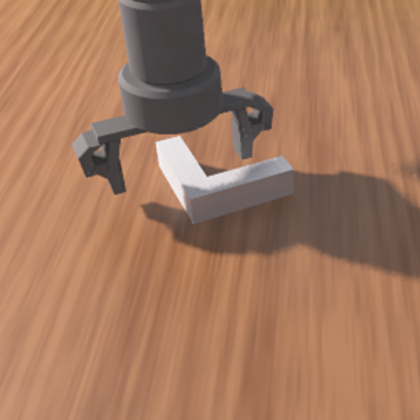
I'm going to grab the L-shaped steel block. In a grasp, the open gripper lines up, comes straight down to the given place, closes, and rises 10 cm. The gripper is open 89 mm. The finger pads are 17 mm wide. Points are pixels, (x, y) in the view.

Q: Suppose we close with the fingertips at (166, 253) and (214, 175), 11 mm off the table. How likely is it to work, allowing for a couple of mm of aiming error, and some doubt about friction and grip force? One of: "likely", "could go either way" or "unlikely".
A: likely
